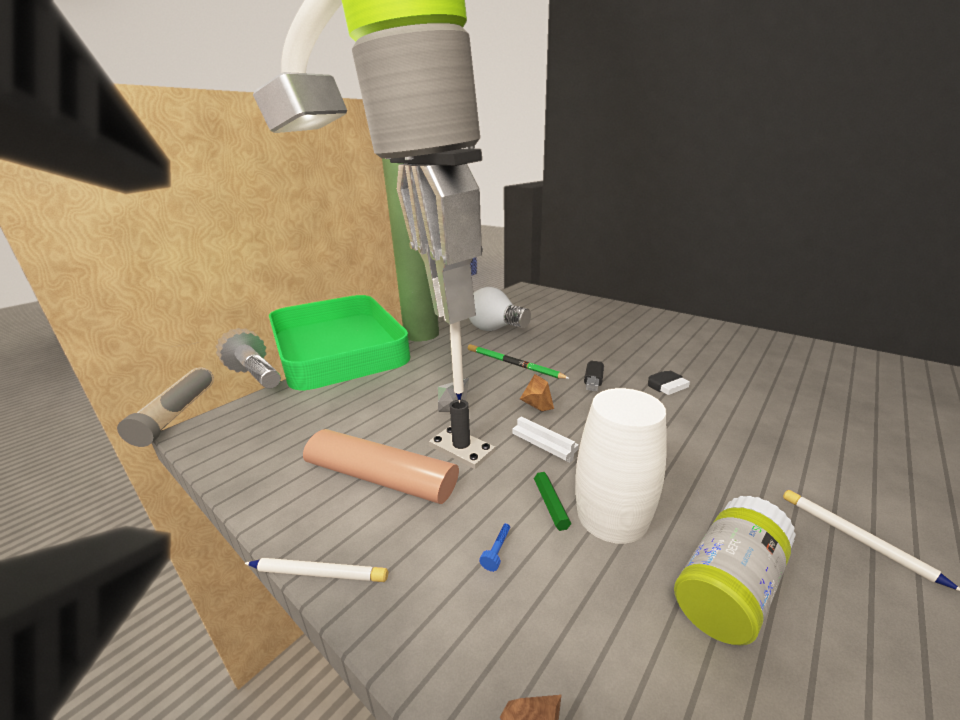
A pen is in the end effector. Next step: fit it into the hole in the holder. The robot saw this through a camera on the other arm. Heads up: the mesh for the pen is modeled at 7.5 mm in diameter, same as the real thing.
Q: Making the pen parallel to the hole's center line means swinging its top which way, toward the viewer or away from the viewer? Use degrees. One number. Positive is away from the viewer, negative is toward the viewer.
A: 0
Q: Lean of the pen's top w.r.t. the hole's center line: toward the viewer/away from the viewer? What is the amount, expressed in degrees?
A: 0 degrees
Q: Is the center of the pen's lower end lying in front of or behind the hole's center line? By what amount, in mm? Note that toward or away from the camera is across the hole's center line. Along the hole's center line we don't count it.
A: 1 mm behind
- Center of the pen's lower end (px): (459, 402)
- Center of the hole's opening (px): (459, 404)
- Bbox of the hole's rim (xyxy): [452, 400, 465, 408]
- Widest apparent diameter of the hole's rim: 14 px
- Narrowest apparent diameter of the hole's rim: 7 px
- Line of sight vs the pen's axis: 58 degrees
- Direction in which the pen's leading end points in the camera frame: [0.03, 0.89, 0.45]
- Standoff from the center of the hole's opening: 1 mm
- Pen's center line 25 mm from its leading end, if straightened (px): (457, 374)
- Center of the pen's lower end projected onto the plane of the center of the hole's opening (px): (459, 403)
